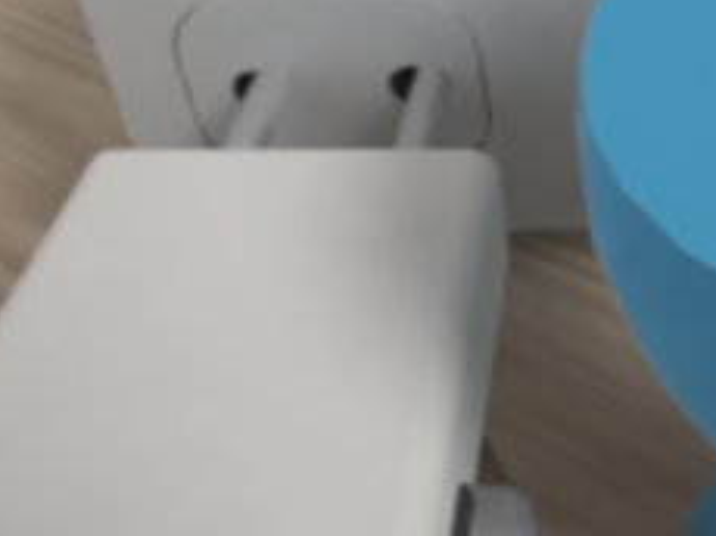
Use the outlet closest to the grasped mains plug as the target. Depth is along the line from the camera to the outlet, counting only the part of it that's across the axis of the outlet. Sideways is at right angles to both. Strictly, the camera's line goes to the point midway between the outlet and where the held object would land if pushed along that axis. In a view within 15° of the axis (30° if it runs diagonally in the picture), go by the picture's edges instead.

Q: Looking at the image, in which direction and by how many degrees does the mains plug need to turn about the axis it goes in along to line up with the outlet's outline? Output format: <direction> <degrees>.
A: counterclockwise 2

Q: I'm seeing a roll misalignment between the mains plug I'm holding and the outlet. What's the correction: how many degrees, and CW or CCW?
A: 2° CCW

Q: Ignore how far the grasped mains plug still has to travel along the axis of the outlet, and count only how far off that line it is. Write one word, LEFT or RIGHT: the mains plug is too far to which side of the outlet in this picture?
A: RIGHT

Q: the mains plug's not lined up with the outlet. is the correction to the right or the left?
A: to the left

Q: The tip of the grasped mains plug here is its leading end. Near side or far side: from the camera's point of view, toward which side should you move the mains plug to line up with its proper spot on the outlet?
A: Far side

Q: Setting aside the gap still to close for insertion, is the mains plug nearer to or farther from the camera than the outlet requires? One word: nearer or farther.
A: nearer
